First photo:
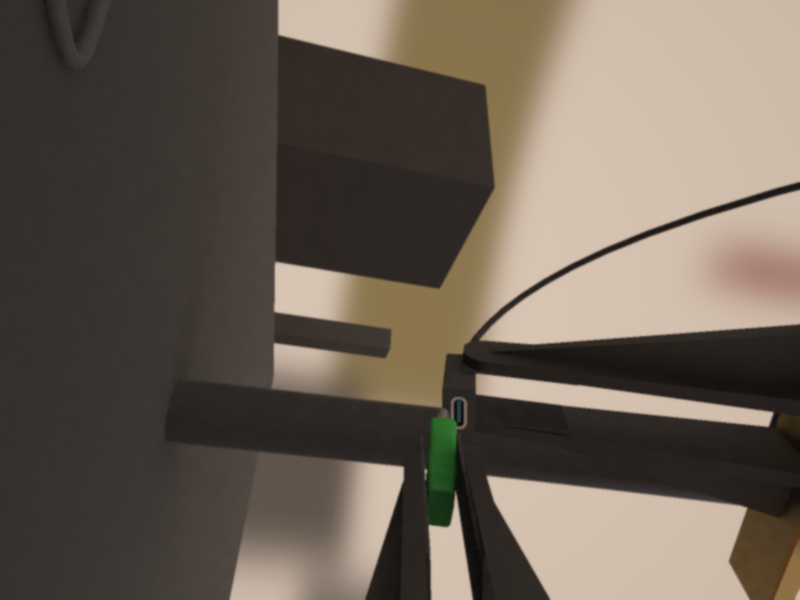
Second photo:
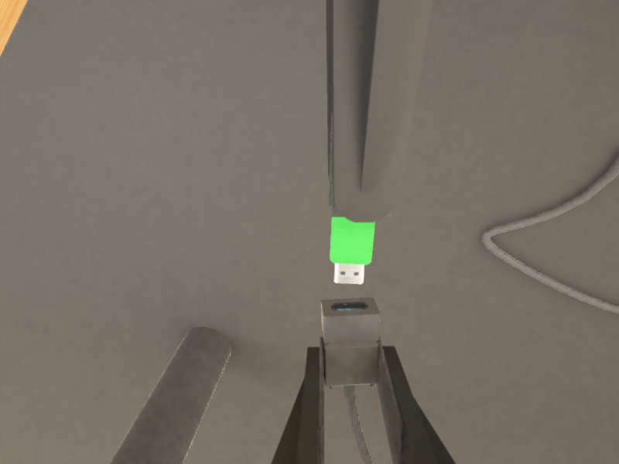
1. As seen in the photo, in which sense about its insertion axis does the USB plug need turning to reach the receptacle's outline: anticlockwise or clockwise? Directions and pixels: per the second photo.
anticlockwise
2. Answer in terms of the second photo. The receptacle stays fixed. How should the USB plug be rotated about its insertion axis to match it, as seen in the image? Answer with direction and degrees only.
counterclockwise 4 degrees
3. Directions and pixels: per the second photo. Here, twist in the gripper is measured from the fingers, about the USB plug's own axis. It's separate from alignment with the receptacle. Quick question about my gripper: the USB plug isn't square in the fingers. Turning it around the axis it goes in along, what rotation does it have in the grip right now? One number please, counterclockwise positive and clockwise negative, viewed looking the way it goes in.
-5°
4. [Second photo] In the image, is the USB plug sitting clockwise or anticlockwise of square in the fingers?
clockwise
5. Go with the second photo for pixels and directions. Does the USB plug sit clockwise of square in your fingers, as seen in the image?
Yes
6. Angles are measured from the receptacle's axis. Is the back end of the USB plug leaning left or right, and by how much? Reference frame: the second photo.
Right, 4°
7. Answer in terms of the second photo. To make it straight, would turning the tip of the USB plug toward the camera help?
Yes
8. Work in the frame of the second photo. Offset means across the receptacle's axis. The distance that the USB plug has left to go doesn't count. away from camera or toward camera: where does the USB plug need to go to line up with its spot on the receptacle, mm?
toward camera, 4.1 mm
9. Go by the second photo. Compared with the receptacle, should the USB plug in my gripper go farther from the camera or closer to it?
It should go closer to the camera.
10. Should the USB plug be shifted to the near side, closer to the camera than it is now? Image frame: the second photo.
Yes
